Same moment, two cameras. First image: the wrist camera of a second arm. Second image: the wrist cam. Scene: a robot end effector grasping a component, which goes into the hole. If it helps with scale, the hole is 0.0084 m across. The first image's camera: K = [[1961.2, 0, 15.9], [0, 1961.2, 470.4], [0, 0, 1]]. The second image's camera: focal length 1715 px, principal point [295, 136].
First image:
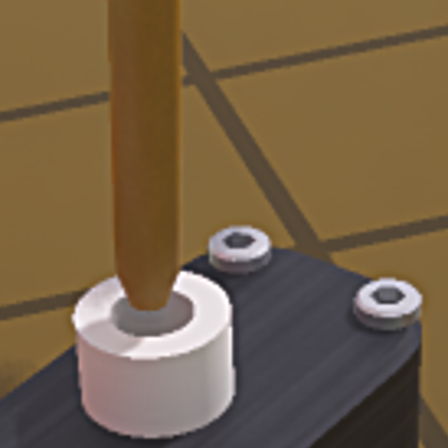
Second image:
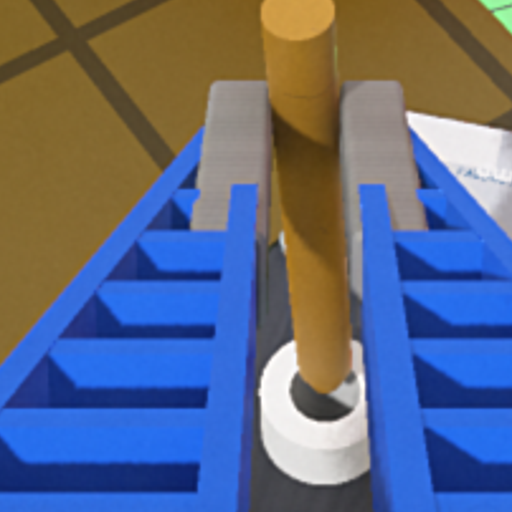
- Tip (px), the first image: [148, 299]
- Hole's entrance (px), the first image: [151, 312]
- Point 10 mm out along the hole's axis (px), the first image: [145, 224]
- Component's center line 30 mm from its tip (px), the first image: [144, 13]
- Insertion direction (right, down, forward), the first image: [0.10, 0.78, 0.62]
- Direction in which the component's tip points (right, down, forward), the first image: [0.05, 0.77, 0.64]
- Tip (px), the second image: [325, 378]
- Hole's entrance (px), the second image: [325, 390]
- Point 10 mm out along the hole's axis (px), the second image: [326, 348]
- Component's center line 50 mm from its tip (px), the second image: [306, 122]
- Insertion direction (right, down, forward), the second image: [0.00, 0.59, 0.81]
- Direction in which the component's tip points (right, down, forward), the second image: [0.05, 0.59, 0.81]
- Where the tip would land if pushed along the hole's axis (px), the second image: [325, 385]
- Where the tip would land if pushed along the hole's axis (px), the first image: [149, 315]
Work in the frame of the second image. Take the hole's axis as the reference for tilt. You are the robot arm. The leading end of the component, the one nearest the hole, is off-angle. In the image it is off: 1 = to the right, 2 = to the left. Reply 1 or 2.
1
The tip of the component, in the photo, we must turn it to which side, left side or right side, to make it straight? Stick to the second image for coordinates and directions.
left
